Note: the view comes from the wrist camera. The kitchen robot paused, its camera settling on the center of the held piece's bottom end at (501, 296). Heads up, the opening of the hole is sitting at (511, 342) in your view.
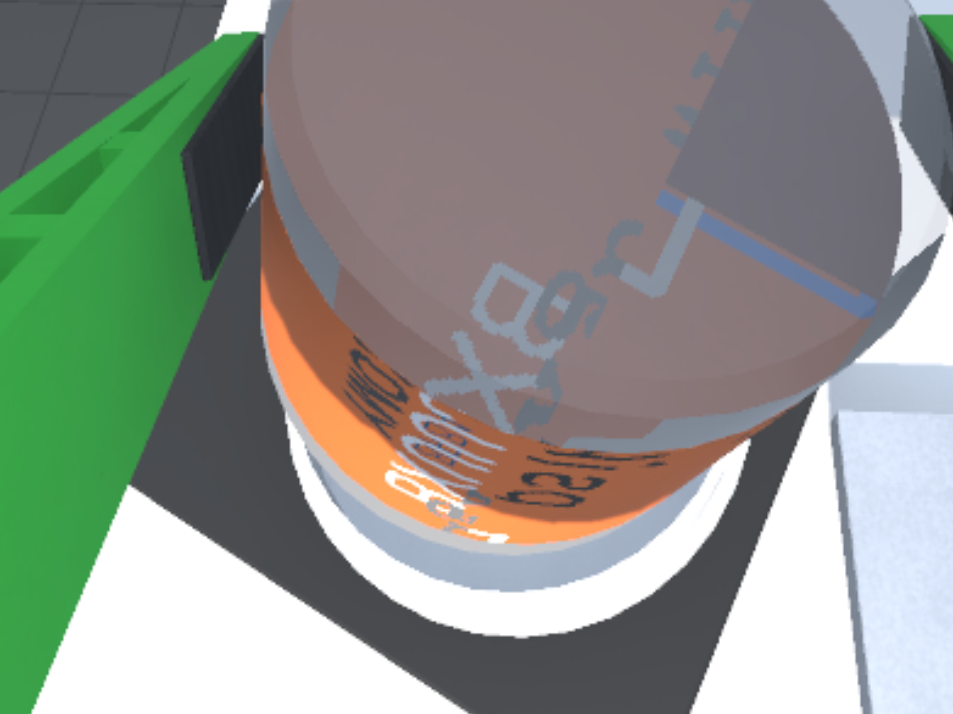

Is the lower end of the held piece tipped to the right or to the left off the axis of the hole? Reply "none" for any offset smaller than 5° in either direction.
Left

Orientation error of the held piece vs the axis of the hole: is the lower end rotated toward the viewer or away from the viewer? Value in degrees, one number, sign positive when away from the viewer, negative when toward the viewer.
3

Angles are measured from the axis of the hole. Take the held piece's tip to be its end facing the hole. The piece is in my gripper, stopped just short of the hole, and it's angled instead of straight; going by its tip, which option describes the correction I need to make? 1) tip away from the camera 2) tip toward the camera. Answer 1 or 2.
2
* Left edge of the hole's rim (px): (292, 392)
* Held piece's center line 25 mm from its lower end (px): (544, 211)
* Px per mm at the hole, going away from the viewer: 7.4
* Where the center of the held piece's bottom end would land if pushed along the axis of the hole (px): (511, 343)
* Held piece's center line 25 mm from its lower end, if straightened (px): (483, 209)
